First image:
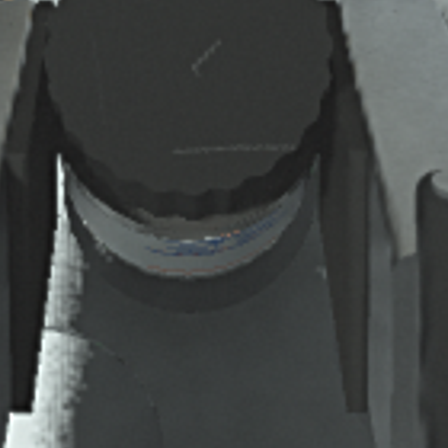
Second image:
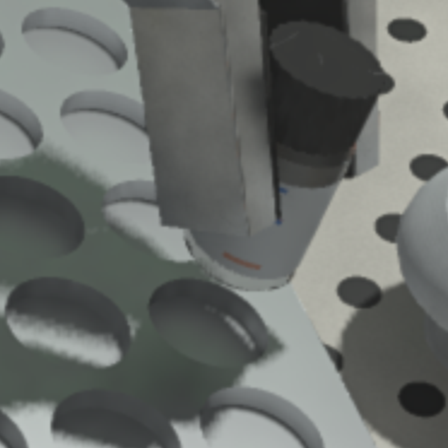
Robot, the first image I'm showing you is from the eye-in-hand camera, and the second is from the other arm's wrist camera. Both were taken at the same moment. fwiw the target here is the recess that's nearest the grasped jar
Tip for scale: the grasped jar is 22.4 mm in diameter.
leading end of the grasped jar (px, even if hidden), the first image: (186, 157)
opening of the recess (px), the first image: (190, 182)
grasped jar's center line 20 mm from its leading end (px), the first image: (187, 114)
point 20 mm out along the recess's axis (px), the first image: (189, 144)
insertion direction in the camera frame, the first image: [0.01, 0.37, 0.93]
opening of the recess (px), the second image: (208, 322)
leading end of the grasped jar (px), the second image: (236, 257)
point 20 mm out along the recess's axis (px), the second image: (245, 244)
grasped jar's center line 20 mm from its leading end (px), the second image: (275, 173)
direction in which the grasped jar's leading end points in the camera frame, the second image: [-0.27, 0.61, 0.74]
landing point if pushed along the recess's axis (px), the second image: (208, 320)
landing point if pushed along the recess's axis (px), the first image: (187, 187)

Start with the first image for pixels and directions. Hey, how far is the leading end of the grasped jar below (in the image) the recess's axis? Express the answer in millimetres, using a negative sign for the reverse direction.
0.5

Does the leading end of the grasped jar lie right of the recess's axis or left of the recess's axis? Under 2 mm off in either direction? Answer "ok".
ok

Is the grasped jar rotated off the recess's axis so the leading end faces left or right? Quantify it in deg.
0 degrees

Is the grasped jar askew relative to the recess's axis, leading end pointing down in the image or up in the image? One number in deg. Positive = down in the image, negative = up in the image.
0
